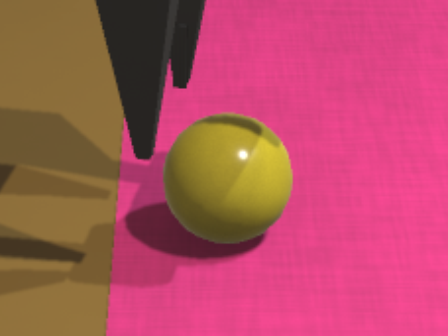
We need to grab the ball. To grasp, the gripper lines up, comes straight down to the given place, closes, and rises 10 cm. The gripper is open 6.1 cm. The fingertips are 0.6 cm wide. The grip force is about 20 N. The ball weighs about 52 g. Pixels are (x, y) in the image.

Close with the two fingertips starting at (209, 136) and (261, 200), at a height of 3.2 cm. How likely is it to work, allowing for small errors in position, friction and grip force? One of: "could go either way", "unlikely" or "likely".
likely
